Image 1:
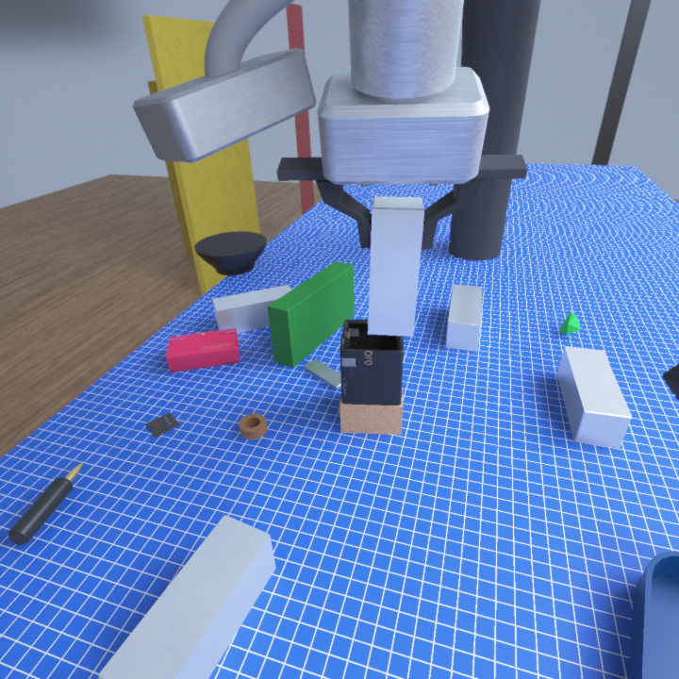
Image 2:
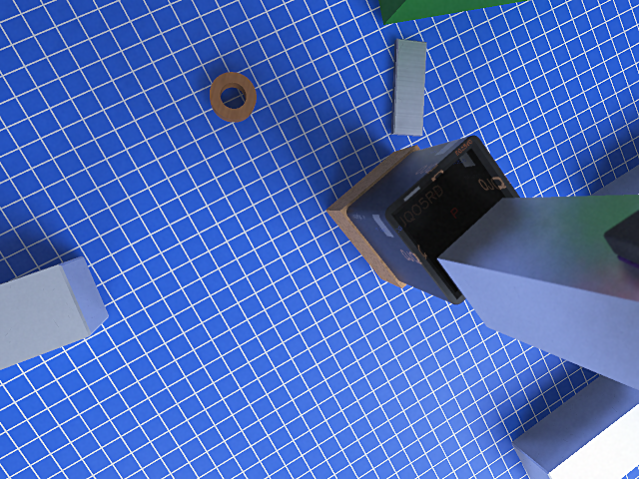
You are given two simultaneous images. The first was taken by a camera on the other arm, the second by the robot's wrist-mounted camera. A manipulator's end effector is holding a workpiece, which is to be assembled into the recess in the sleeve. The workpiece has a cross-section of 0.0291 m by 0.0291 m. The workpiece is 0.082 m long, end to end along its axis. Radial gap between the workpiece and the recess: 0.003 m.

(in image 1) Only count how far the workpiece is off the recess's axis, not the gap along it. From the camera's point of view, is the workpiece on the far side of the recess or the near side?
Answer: The near side

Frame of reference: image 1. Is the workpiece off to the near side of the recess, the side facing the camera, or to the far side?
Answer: near

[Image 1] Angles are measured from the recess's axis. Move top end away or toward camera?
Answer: toward

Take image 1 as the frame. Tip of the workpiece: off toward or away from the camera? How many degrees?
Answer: Toward, 2.3°

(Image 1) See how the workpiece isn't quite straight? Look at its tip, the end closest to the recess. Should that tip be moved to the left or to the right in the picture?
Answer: Right

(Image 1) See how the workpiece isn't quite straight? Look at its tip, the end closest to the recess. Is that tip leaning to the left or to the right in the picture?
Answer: Left
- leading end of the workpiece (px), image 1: (390, 325)
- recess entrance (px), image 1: (372, 334)
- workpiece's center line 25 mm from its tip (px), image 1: (392, 291)
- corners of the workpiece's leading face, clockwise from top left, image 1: (370, 315), (410, 317), (411, 336), (369, 334)
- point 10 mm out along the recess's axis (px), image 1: (372, 321)
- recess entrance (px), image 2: (465, 221)
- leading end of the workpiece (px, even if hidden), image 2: (493, 262)
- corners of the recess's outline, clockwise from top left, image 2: (397, 214), (473, 147), (529, 227), (457, 293)
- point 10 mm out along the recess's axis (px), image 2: (482, 222)
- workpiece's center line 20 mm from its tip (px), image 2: (539, 271)
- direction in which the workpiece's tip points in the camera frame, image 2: [-0.26, -0.07, 0.96]
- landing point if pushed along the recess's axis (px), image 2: (474, 258)
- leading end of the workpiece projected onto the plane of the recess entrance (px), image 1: (390, 338)

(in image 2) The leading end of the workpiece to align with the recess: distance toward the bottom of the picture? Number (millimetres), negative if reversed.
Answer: -12.2

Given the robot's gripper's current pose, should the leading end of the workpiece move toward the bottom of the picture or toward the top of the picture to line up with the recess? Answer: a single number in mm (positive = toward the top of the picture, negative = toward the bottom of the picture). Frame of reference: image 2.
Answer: 12.2

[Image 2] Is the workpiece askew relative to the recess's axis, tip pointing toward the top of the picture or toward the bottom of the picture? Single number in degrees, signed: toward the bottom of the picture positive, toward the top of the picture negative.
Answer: 0.6
